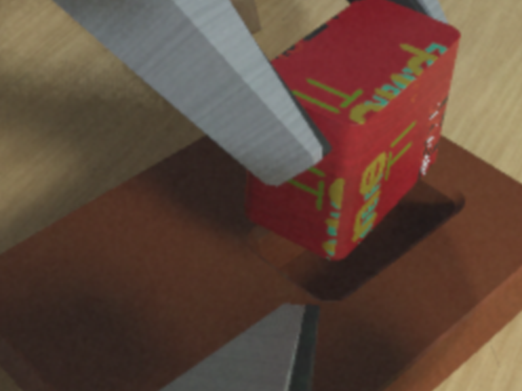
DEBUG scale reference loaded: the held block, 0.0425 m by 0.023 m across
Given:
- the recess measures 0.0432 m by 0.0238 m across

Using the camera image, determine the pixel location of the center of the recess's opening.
x=359, y=219
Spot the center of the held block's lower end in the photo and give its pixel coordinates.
x=344, y=183
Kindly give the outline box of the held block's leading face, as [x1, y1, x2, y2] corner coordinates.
[236, 115, 441, 265]
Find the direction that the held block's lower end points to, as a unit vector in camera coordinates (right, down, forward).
[-0.12, 0.79, 0.61]
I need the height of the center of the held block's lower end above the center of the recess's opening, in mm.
15.4
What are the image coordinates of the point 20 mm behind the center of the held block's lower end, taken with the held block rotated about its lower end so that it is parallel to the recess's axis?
x=349, y=105
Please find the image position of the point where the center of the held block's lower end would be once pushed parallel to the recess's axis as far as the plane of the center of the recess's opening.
x=341, y=236
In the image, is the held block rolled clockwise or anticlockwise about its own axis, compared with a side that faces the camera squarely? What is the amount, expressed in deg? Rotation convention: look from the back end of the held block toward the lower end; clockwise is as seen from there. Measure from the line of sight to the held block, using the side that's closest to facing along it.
26 deg clockwise
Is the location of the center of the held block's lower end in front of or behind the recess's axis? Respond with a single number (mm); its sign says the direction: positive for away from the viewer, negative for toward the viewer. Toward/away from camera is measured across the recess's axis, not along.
-5.7
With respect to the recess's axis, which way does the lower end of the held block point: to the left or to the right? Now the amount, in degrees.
4 deg left
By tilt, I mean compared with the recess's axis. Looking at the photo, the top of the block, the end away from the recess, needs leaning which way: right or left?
left
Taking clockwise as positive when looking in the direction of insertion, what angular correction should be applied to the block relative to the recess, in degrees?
12°
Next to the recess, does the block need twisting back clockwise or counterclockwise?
clockwise
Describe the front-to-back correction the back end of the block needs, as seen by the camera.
Leaning toward the camera
